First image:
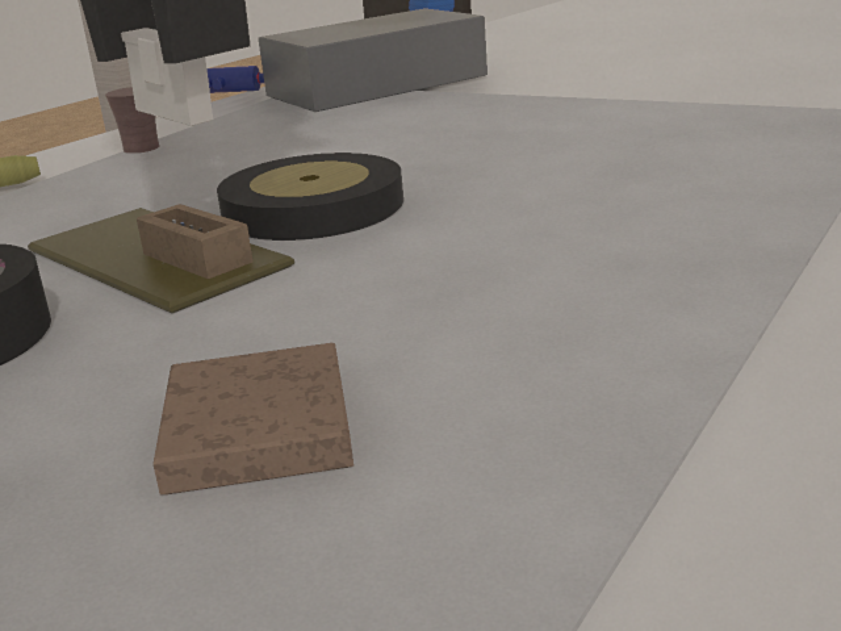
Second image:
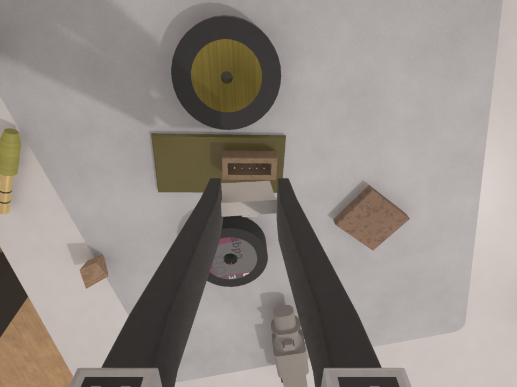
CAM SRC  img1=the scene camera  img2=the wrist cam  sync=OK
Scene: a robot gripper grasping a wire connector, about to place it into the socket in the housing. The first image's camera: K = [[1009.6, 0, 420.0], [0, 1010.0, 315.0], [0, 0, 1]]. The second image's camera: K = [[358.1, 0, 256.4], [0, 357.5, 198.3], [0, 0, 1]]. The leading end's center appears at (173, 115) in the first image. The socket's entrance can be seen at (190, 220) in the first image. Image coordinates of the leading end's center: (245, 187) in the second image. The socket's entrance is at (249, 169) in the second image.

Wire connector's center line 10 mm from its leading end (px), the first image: (168, 75)
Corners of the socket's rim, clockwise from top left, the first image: (152, 216), (176, 208), (229, 224), (204, 233)
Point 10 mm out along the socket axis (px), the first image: (183, 183)
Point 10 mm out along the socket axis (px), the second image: (250, 177)
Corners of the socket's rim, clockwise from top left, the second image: (227, 163), (271, 163), (270, 175), (227, 175)
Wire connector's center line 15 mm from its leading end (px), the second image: (248, 203)
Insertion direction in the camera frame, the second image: [-0.05, -0.50, 0.86]
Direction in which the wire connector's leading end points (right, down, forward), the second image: [-0.12, -0.50, 0.86]
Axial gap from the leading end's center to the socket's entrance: 26.6 mm
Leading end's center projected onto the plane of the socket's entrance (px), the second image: (244, 165)
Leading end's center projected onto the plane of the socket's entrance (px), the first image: (192, 215)

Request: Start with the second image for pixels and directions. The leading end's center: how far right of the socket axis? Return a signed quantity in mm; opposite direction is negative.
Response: -2.6

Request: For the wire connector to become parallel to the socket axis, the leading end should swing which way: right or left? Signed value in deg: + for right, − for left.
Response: 4

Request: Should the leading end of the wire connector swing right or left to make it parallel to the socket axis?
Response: Right

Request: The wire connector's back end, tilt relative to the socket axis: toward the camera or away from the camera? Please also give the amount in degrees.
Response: 0°

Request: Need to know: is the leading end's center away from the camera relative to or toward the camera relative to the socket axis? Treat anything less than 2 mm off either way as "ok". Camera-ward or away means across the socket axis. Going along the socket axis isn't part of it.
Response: Toward
